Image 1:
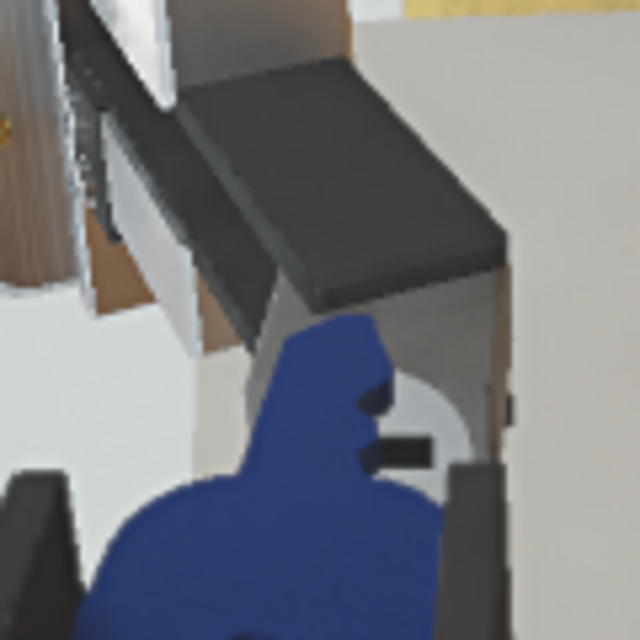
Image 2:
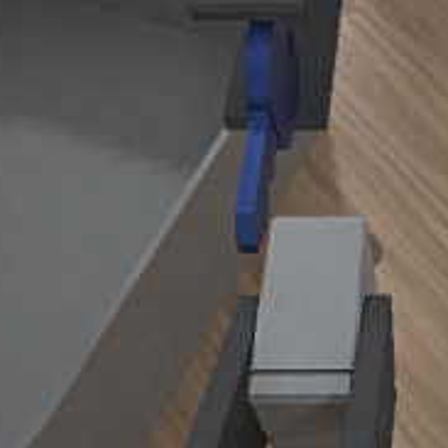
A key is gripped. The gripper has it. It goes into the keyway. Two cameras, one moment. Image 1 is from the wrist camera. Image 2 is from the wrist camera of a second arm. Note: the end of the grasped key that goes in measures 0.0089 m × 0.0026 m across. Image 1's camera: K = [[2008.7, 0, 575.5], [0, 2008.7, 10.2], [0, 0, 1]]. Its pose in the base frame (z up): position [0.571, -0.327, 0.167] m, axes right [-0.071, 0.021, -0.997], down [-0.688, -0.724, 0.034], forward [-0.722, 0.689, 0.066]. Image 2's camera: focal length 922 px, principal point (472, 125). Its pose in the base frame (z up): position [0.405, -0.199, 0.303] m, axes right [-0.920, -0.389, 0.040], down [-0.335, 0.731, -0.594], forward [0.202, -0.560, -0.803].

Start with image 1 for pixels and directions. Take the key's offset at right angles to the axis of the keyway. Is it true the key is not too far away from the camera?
Yes

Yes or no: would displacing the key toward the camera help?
No

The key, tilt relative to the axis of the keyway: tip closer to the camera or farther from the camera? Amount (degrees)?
0 degrees
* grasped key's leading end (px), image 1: (355, 331)
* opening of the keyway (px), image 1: (371, 452)
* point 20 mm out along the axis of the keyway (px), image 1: (334, 635)
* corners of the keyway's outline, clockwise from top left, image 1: (306, 435), (433, 434), (435, 469), (309, 469)
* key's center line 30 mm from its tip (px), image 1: (272, 608)
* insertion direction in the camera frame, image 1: [0.02, -0.39, 0.92]
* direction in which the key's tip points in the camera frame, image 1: [0.06, -0.39, 0.92]
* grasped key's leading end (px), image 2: (247, 248)
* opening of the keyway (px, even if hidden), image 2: (327, 251)
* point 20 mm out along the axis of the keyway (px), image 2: (339, 131)
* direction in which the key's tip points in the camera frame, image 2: [0.01, 0.81, -0.58]
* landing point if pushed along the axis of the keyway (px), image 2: (247, 250)
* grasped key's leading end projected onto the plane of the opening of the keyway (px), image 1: (356, 329)
